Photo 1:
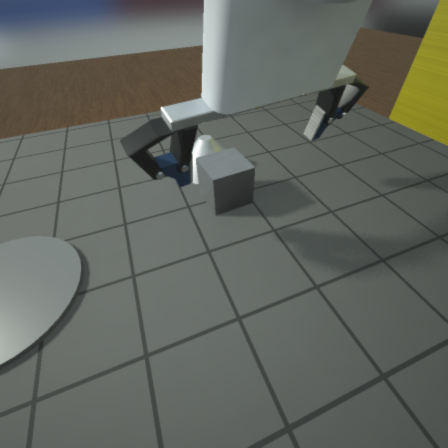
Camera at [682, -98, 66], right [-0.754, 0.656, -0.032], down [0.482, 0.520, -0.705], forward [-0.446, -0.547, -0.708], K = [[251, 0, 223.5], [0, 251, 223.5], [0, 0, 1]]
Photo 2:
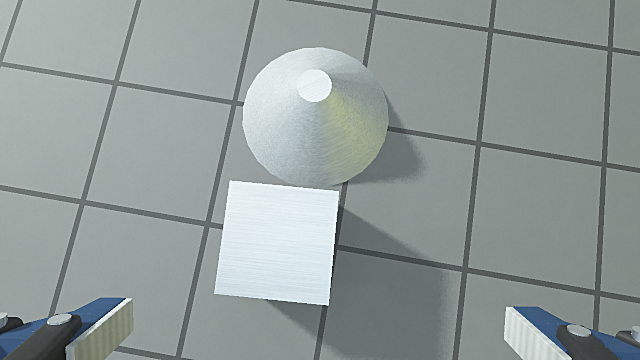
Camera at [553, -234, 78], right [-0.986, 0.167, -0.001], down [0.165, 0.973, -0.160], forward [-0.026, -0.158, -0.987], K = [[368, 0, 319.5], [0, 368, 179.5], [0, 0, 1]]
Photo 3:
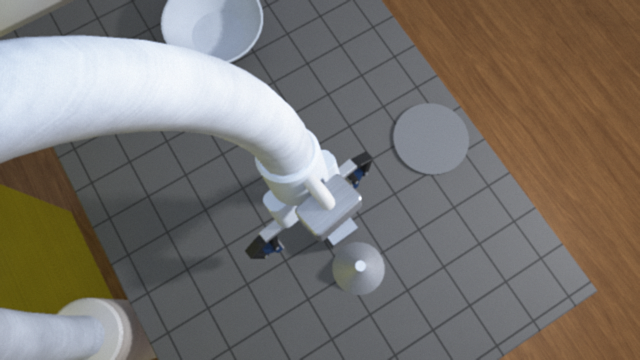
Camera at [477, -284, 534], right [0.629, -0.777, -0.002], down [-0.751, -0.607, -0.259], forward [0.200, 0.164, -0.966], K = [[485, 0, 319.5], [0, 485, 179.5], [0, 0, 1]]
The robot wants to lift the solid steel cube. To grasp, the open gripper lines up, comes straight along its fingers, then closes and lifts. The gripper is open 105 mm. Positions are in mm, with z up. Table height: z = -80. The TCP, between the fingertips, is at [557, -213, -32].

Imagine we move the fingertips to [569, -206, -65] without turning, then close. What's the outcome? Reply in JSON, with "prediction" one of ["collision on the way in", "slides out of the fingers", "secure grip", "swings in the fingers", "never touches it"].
{"prediction": "never touches it"}
